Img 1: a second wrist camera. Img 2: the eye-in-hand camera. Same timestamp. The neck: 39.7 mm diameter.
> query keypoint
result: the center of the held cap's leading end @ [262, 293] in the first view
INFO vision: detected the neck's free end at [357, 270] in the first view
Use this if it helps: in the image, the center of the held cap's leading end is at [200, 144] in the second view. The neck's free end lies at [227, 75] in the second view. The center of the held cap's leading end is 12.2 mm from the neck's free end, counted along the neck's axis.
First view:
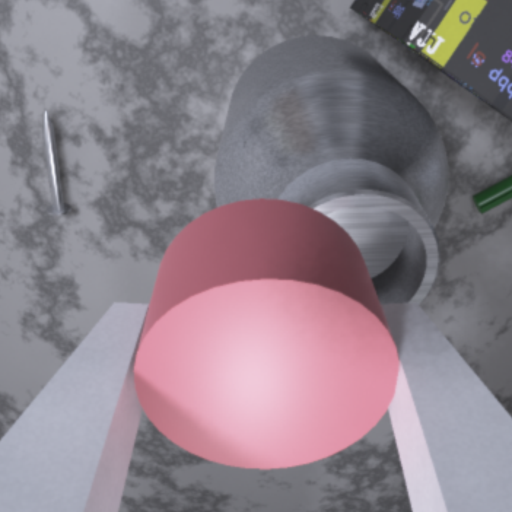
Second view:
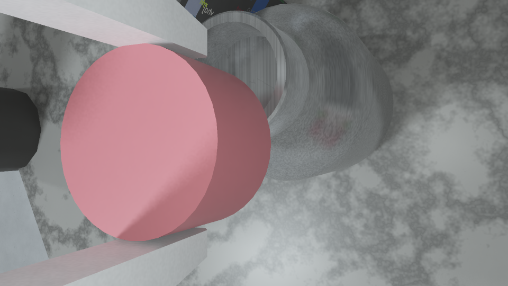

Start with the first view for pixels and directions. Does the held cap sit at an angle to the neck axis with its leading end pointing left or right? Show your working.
Leading end at [262, 293]
20 mm back along its center line: [265, 355]
If it were straight, that would be at [262, 355]
The difference has a component of 3.4 px right
At about 5.73 px/mm, that's 3.4 / 5.73 = 0.6 mm
Its tail end leans asin(0.6 / 20) = 2° that way, so its leading end points left
Answer: Left

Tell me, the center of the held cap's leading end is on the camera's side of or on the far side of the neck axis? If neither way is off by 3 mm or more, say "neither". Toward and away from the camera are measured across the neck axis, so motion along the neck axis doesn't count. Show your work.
The first view: leading end at [262, 293], neck at [357, 270]
The second view: leading end at [200, 144], neck at [227, 75]
Let g be the gap along the axis, d the offset away from the first view's camera, and s the offset to the right in the first view
s ≈ -20.8 mm
In the first view it looks -0.5 mm out along the axis: 0.54 g + 0.83 d + 0.12 s = -0.5
In the second view it looks 1.7 mm out along the axis: 0.49 g - 0.77 d + 0.41 s = 1.7
Solving: g = 12.2 mm, d = -5.5 mm
Answer: Camera's side

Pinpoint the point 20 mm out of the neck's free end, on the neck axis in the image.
[371, 322]

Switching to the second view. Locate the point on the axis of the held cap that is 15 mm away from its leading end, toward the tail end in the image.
[168, 143]

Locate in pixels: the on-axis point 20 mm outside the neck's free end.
[191, 63]

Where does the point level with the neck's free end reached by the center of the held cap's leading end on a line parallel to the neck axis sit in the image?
[221, 144]

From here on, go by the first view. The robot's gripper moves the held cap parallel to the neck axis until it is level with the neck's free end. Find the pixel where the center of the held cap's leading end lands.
[263, 263]

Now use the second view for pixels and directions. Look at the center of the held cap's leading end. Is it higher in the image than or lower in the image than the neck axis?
Lower

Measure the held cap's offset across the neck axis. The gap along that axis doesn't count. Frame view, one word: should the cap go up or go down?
up
